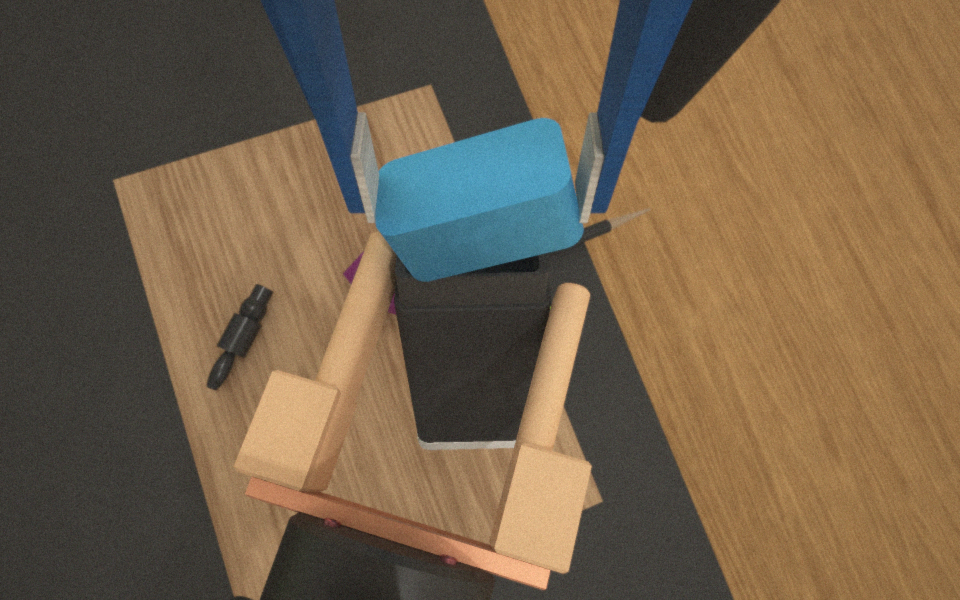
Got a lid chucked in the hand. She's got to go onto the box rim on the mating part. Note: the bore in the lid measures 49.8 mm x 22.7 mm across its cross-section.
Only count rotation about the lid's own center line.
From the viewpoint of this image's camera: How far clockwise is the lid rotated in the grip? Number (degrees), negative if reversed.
-6
